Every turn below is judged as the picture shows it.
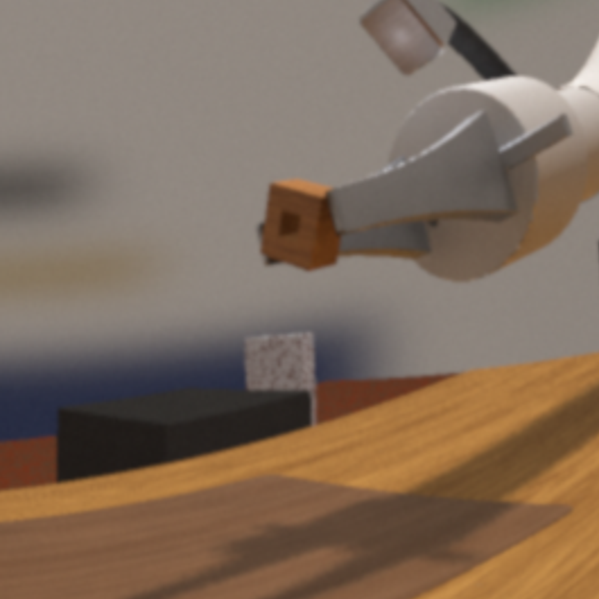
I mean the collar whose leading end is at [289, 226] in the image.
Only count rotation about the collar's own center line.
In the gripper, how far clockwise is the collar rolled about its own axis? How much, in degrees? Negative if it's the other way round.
30
